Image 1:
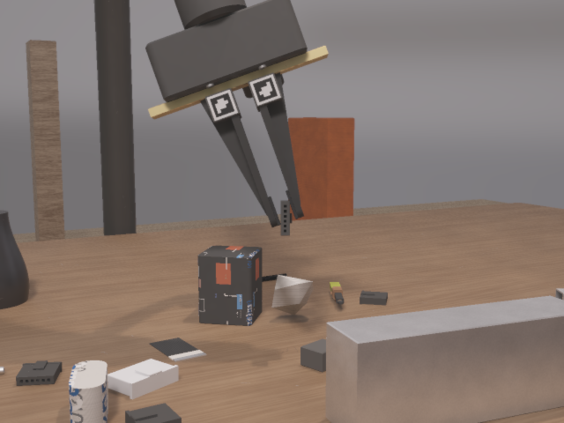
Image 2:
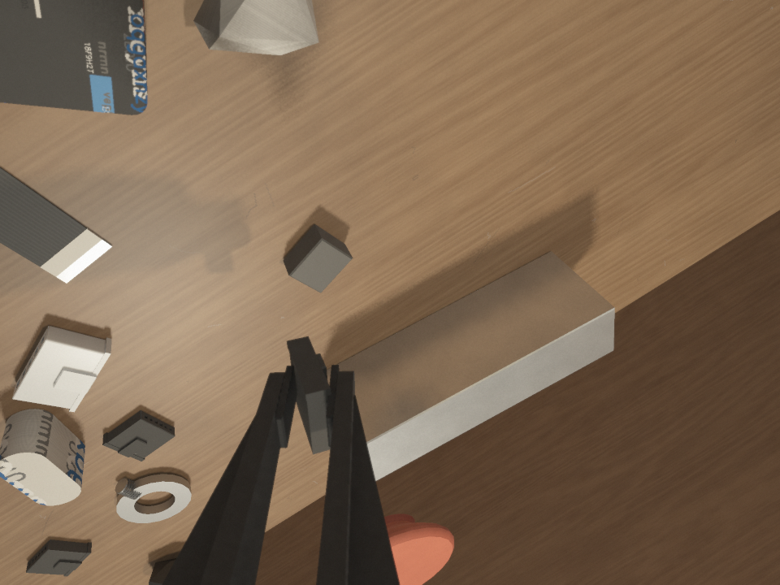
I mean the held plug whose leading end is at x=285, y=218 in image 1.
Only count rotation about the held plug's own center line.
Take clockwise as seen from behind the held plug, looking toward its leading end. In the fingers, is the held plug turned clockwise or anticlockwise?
Anticlockwise
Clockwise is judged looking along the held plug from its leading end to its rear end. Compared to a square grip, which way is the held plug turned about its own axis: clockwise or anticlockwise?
Clockwise
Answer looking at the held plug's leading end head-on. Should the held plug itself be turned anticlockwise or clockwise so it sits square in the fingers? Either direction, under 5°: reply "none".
Anticlockwise
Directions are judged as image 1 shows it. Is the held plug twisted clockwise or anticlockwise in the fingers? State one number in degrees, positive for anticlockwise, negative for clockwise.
-20
